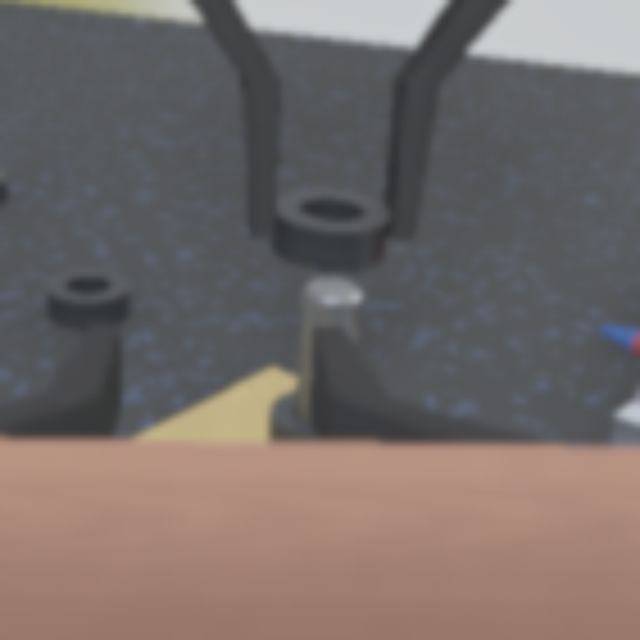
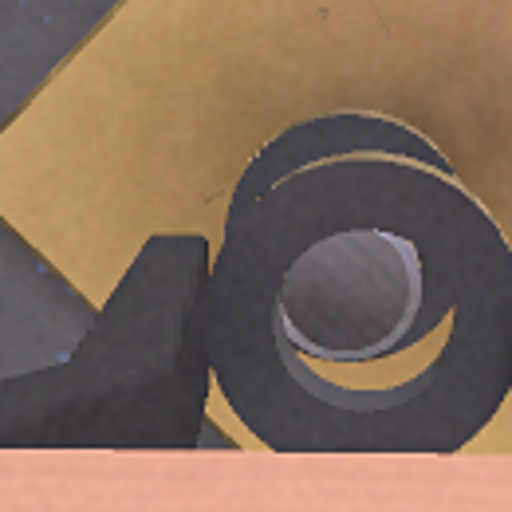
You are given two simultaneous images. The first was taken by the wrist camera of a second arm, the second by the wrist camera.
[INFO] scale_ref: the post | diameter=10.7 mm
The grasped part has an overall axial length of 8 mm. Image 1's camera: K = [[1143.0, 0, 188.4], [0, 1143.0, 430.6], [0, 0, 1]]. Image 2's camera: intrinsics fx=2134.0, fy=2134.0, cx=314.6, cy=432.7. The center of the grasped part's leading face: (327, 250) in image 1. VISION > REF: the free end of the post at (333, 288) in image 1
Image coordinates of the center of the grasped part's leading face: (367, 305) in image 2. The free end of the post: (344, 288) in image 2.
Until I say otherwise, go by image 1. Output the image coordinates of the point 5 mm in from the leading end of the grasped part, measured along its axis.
(330, 223)

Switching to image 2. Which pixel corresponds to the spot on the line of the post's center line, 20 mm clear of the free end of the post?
(341, 337)

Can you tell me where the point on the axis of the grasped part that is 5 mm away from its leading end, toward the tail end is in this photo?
(365, 315)

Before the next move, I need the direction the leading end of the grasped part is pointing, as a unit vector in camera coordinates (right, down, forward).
[0.05, -0.19, 0.98]

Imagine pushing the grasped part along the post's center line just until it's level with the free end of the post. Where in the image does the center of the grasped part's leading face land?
(367, 288)

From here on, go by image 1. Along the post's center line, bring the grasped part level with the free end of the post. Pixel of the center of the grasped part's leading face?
(324, 288)

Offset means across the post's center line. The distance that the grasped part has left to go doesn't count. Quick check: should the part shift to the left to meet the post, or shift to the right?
It should shift to the right.

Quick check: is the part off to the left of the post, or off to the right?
It's off to the left.

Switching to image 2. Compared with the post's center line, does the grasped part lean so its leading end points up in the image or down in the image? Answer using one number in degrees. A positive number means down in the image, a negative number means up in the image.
2
